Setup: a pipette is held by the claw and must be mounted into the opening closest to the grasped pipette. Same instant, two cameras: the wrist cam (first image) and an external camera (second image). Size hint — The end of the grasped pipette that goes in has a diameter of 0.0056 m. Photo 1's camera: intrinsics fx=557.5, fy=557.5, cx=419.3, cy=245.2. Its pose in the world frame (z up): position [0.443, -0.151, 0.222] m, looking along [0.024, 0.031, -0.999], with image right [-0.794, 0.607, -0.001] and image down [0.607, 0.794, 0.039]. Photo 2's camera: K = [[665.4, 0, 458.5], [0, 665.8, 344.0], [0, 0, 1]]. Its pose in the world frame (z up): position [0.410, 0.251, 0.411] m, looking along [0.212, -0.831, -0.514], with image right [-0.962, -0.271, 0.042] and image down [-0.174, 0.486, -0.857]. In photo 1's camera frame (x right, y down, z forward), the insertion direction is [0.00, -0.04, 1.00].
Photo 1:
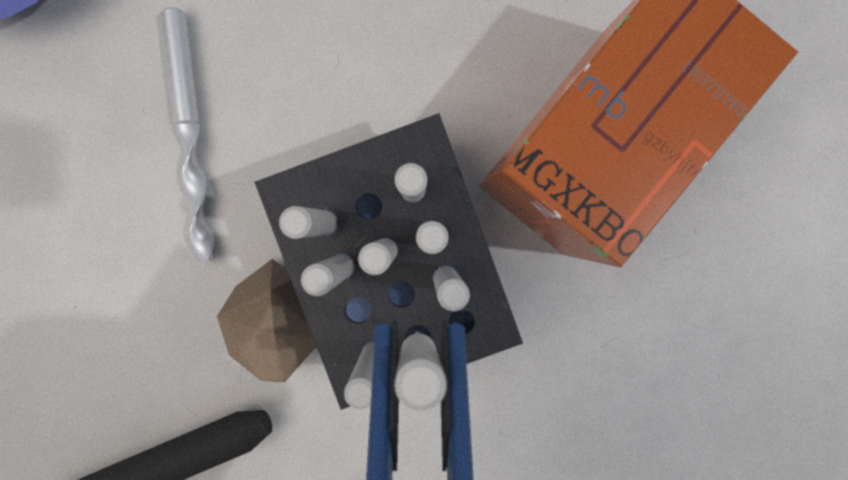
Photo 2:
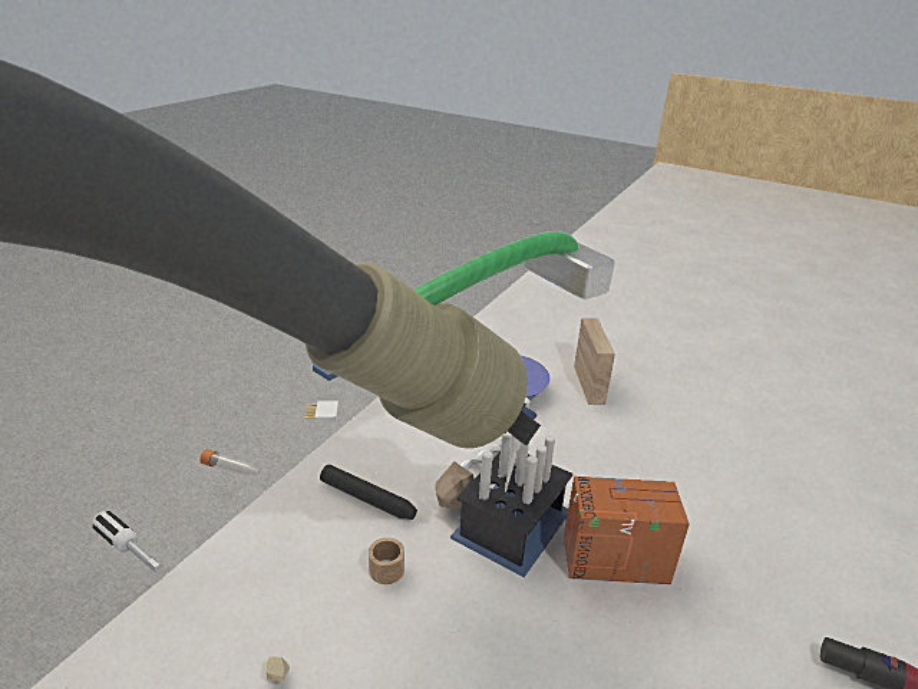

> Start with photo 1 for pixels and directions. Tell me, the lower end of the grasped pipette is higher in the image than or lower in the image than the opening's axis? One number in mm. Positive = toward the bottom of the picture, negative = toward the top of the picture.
-3.7
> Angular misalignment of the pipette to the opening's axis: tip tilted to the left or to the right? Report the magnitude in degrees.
left, 1°
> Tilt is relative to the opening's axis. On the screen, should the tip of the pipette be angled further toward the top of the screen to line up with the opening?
Yes
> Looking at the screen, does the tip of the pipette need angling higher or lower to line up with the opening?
Higher
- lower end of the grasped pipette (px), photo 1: [417, 333]
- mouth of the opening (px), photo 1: [417, 337]
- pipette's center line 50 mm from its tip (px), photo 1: [418, 355]
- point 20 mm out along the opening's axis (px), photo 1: [417, 352]
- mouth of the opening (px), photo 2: [500, 504]
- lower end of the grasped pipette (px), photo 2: [505, 491]
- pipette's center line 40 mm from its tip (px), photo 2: [514, 449]
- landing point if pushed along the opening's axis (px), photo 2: [504, 502]
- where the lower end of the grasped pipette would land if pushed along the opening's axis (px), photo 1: [417, 326]
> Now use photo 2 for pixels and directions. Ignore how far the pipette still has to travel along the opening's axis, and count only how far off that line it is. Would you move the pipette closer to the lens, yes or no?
Yes
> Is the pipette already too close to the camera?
No
